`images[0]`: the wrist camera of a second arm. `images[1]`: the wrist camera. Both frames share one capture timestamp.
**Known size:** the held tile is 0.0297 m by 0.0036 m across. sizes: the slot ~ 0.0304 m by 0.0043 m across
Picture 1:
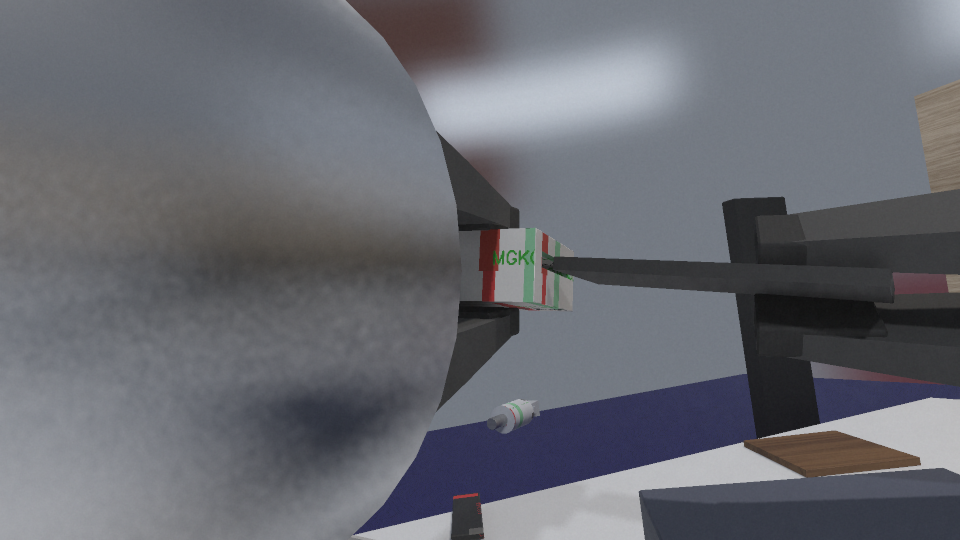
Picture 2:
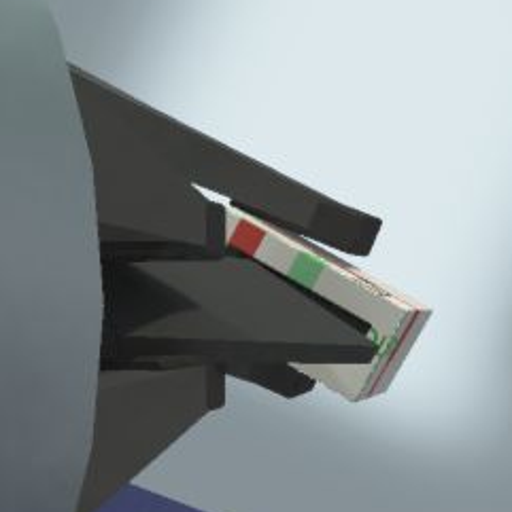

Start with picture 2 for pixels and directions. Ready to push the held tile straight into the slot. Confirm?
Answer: No. Tilt the held tile's back end 13.3° to the right and 2.3° toward the bottom of the picture, pivoting on its tip. Move the held tile 4 mm to the left and 3 mm toward the top of the picture. Then push it straight in.

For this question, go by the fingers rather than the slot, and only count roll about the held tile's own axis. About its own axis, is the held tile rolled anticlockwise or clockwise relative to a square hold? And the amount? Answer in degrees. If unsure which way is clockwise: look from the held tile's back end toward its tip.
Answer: clockwise, 30.7°

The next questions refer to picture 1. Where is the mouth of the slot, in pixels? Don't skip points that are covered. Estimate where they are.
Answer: (557, 266)

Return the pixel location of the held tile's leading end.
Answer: (577, 271)

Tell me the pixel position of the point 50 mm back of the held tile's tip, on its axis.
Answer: (763, 280)

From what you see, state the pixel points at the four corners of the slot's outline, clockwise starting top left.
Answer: (542, 251), (570, 265), (570, 279), (541, 267)

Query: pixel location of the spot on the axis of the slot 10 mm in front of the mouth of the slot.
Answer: (592, 266)

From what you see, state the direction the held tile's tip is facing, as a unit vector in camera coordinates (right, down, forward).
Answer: [-0.81, -0.05, 0.59]

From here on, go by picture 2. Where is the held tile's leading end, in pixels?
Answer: (309, 310)

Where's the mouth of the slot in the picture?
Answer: (293, 293)

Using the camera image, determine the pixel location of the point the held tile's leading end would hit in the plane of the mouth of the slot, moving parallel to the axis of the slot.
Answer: (315, 310)

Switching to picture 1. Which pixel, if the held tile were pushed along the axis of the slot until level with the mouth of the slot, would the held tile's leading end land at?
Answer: (561, 271)

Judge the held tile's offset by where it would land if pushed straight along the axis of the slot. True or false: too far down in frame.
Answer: True

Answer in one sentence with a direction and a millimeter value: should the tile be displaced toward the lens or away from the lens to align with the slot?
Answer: It should be displaced 5 mm toward the lens.
